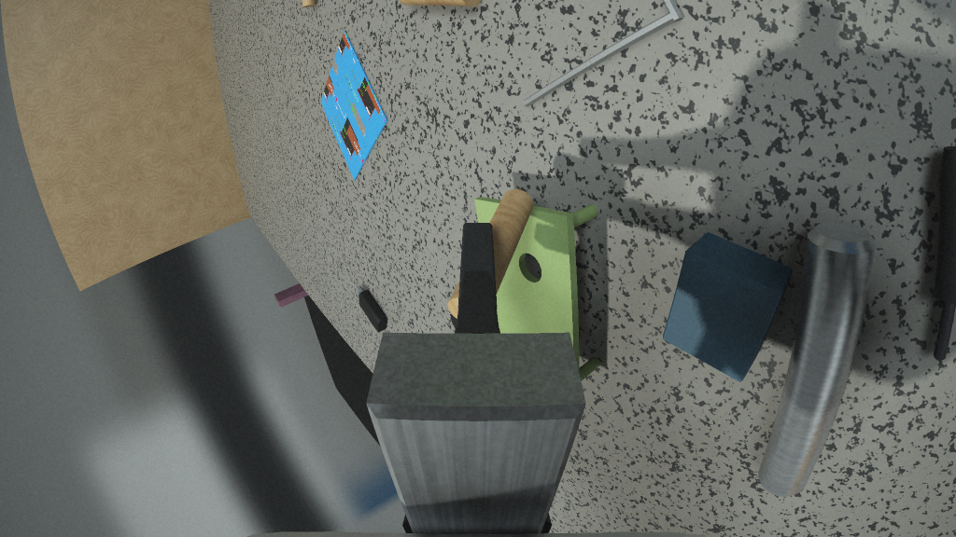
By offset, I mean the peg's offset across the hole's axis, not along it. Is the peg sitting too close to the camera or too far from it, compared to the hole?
Too close

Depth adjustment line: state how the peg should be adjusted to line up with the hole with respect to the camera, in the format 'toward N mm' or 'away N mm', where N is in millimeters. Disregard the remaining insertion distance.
away 12.8 mm

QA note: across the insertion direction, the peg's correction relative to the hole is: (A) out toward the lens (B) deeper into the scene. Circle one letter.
B

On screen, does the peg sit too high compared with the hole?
Yes

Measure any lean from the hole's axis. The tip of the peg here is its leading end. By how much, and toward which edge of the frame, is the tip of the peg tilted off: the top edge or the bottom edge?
28° toward the top edge

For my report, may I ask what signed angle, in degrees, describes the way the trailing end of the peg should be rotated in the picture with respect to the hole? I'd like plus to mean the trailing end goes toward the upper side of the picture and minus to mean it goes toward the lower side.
+28°

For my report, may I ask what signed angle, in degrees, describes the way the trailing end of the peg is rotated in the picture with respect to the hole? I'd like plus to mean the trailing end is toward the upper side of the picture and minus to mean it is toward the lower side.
-28°

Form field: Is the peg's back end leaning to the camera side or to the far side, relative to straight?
The back end leans 15° to the camera side.

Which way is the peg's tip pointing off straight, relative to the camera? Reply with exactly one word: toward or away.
away
